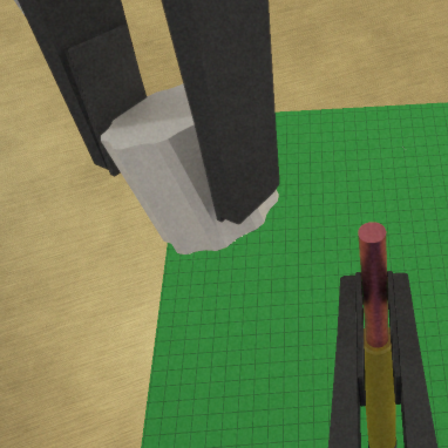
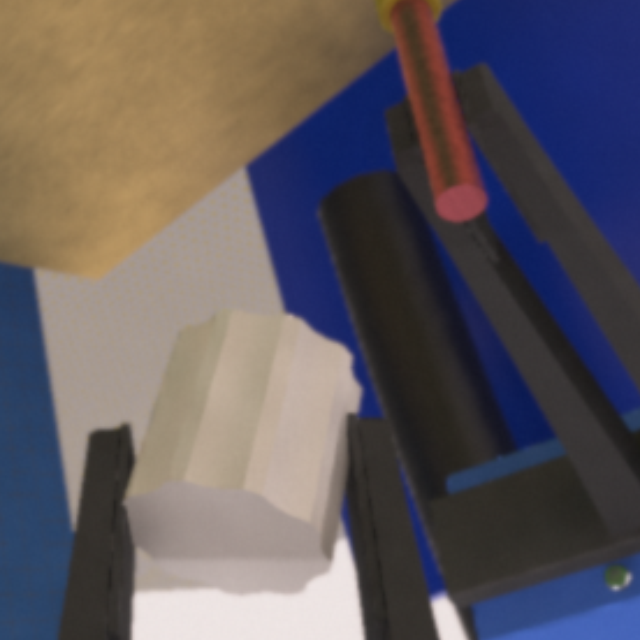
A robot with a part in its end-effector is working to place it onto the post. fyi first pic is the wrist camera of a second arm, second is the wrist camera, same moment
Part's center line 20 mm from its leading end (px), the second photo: (231, 511)
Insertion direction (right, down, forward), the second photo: [-0.04, -0.69, 0.72]
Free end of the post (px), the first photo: (372, 232)
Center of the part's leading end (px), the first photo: (221, 213)

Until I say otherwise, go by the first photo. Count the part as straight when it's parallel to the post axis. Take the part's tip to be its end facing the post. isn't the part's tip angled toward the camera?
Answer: yes

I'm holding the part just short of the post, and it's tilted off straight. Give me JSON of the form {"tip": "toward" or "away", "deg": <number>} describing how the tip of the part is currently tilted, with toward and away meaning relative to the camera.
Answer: {"tip": "toward", "deg": 9}

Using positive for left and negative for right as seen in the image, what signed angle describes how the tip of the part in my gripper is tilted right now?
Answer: -11°
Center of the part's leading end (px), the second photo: (266, 370)
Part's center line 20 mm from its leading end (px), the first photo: (177, 129)
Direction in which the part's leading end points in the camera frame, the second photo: [0.21, -0.69, 0.70]
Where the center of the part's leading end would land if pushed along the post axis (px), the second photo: (261, 306)
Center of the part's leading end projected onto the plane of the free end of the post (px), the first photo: (232, 247)
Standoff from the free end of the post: 1.05 cm
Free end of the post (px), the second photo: (461, 203)
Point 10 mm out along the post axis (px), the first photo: (370, 199)
